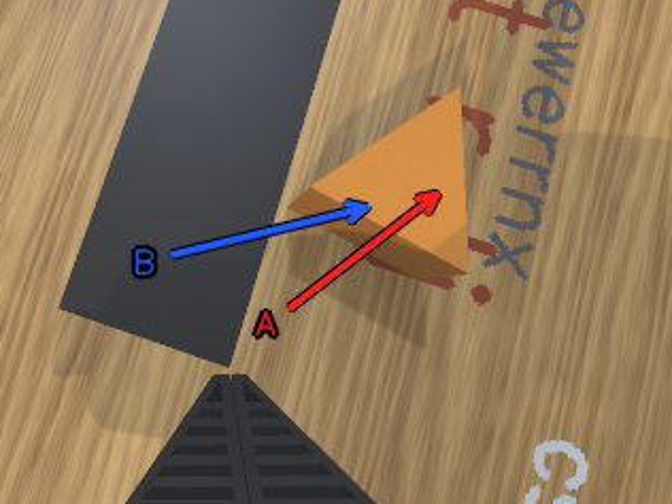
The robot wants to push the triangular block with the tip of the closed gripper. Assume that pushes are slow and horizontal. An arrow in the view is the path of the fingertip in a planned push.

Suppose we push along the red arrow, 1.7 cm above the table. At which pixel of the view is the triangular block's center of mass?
(390, 192)

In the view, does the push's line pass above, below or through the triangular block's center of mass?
Below it

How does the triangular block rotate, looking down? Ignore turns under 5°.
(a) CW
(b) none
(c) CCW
c
